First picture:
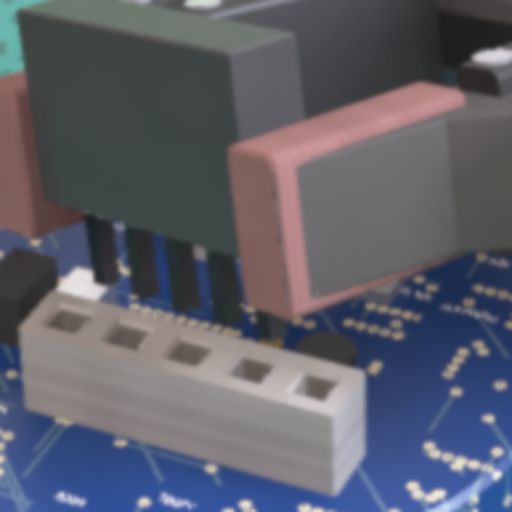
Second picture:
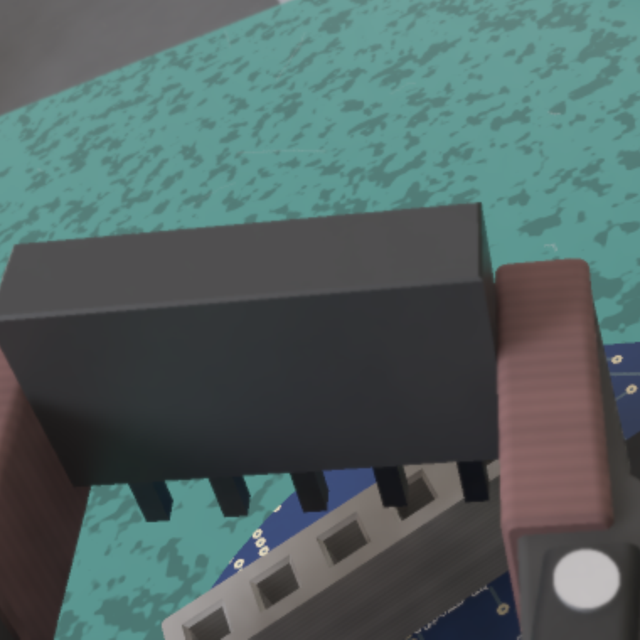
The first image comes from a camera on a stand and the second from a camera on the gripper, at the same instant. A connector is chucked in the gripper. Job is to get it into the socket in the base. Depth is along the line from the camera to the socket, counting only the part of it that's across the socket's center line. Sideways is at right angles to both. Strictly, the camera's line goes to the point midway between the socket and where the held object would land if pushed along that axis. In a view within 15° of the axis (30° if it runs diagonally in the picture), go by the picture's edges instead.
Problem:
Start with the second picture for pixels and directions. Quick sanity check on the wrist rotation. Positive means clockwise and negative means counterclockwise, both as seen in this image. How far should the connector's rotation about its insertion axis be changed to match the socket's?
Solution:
-26°
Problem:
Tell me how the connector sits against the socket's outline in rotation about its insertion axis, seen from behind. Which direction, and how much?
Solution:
Clockwise, 26 degrees
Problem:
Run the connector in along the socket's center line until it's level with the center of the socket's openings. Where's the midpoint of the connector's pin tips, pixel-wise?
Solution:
x=343, y=539
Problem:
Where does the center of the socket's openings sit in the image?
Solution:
x=343, y=539
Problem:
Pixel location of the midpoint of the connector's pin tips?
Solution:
x=316, y=501
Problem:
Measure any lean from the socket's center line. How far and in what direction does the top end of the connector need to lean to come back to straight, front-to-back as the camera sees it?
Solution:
14° away from the camera
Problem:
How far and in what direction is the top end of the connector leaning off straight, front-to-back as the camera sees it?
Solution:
14° toward the camera
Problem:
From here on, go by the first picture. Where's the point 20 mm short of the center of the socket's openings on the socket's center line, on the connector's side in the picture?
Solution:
x=182, y=208
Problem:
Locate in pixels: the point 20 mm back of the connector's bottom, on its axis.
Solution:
x=165, y=142
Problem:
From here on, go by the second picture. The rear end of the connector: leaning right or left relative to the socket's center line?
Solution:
right
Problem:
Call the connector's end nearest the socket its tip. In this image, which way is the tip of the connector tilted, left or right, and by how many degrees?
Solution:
Left, 10 degrees
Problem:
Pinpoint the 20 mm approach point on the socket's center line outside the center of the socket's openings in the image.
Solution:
x=248, y=407
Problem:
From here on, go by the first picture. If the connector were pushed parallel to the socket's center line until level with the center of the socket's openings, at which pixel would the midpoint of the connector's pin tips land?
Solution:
x=188, y=350
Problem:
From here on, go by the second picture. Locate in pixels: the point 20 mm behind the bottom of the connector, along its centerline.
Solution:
x=272, y=370
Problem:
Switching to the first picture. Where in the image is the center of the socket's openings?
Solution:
x=188, y=350
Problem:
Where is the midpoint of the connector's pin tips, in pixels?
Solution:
x=187, y=308
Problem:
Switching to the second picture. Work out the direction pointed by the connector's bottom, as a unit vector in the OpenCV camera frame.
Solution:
[0.16, 0.75, 0.64]
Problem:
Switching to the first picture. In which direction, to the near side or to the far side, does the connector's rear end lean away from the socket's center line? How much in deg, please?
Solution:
17° to the far side
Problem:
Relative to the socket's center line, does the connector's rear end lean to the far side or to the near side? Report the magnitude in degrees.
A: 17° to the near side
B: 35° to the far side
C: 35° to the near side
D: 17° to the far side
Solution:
D
